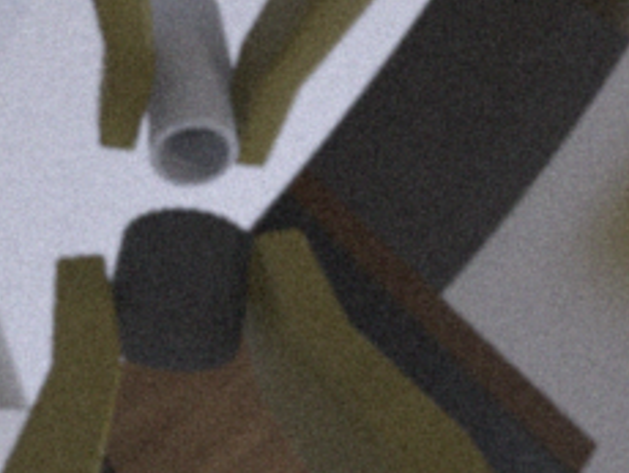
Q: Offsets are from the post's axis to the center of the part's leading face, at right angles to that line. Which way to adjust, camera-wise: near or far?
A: Far.
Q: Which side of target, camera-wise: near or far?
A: Near.
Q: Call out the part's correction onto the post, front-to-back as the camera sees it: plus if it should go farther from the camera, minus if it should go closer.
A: +2 mm
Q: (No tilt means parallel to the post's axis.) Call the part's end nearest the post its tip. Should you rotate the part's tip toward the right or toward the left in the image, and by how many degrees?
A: Toward the left, 13°
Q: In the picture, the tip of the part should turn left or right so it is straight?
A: left
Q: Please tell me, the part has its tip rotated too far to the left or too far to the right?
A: Too far to the right.
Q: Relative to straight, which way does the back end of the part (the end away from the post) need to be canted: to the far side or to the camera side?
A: Camera side
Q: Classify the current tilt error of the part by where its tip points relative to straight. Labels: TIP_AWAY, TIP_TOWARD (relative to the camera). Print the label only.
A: TIP_TOWARD
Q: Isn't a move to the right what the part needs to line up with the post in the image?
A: Yes
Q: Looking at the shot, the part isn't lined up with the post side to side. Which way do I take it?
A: Right
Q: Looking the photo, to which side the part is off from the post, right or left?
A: Left
